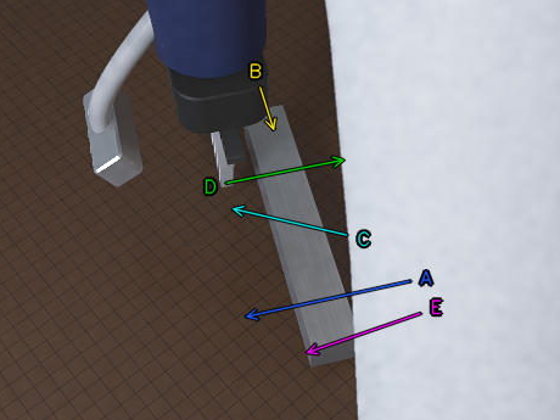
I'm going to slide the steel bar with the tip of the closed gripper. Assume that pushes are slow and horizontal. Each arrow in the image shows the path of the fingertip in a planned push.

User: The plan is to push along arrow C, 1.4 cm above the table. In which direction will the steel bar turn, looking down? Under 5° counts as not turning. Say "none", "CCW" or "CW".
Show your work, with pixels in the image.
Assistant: The push goes from (346, 235) to (233, 209).
In the image, it goes mostly left.
The center of mass is at (295, 224).
The push's line passes through the center of mass.
Pushing left, through the center of mass, slides it with almost no turn.
Answer: none
